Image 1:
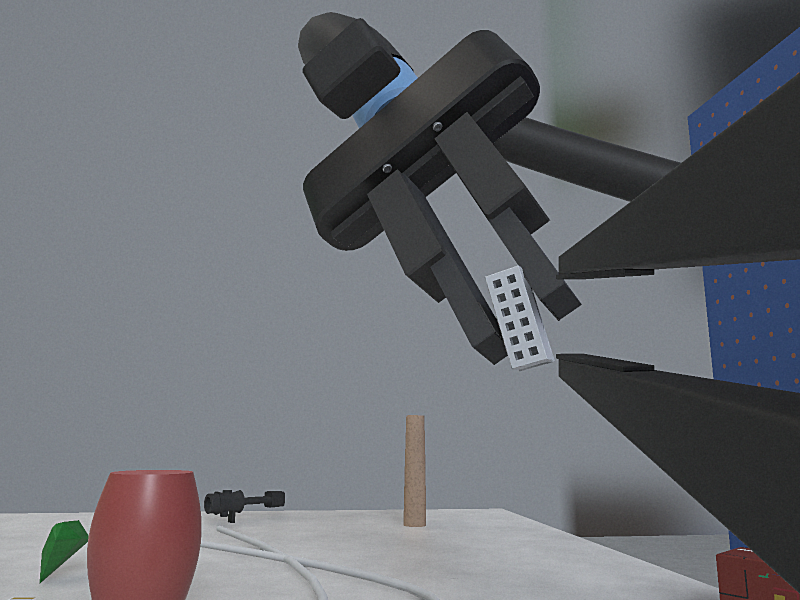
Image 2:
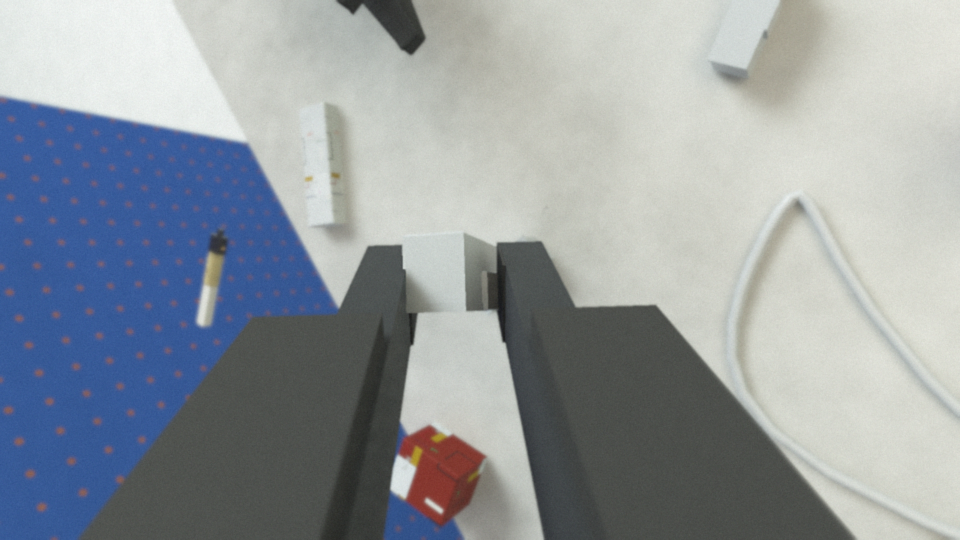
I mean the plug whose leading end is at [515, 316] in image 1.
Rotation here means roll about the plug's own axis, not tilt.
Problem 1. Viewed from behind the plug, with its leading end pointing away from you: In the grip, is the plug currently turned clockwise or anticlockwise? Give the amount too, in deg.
Anticlockwise, 18°
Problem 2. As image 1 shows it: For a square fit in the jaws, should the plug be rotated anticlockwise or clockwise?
Anticlockwise
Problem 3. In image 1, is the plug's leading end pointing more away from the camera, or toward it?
Toward
